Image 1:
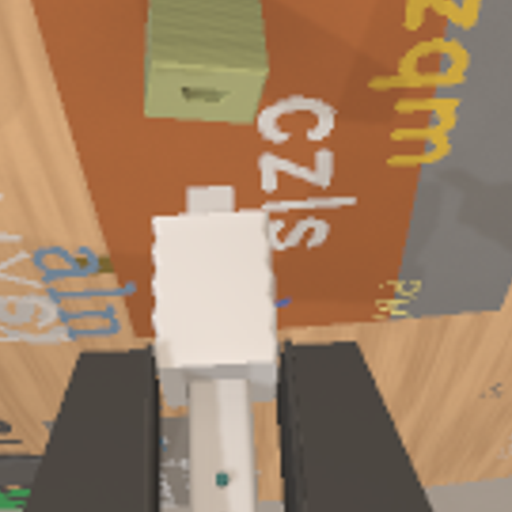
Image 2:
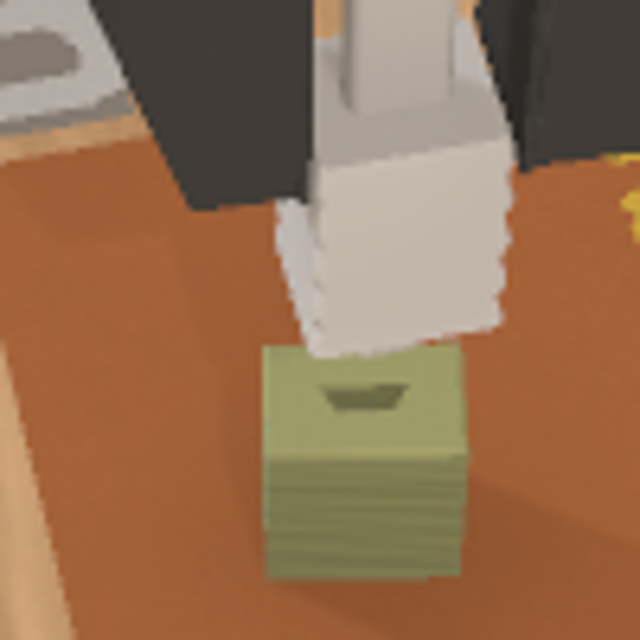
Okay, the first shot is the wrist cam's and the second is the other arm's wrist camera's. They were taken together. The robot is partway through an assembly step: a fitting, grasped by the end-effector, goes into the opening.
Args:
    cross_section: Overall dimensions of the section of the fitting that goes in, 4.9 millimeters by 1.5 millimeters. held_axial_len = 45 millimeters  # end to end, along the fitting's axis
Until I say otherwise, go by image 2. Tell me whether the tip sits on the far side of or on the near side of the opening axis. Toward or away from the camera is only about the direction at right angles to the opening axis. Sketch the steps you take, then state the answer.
Image 2: tip at (384, 344), opening at (364, 396)
Image 1: tip at (210, 190), opening at (204, 96)
Let g be the gap along the axis, d the offset away from image 2's camera, and s the offset to the right in image 2
s ≈ 1.1 mm
In image 2 it looks 3.2 mm out along the axis: 0.6 g + 0.8 d = 3.2
In image 1 it looks 10.4 mm out along the axis: 0.73 g - 0.66 d + 0.17 s = 10.4
Solving: g = 10.5 mm, d = -3.9 mm
Answer: near side

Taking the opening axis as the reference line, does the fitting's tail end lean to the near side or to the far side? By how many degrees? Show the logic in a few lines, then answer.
Tip at (384, 344)
20 mm back along its center line: (394, 129)
If it were straight, that would be at (394, 129)
The difference has a component of 0.1 px to the near side
At about 13.16 px/mm, that's 0.1 / 13.16 = 0.0 mm
Its tail end leans asin(0.0 / 20) = 0° that way
Answer: 0°

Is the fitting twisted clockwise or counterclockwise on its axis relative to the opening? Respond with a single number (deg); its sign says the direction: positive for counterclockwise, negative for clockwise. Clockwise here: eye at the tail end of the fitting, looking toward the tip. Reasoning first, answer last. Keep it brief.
Across its tip, its midline runs from (347, 351) to (421, 338)
Matched to the opening, that would run from (346, 345) to (422, 344)
So it's rolled about 12° counterclockwise
Answer: +12
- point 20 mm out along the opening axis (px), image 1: (211, 243)
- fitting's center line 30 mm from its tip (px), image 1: (221, 451)
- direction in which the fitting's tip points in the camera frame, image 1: [-0.02, -0.81, 0.58]
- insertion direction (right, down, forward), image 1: [-0.02, -0.81, 0.59]
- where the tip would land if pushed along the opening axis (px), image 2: (379, 444)
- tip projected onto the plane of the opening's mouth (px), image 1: (207, 119)
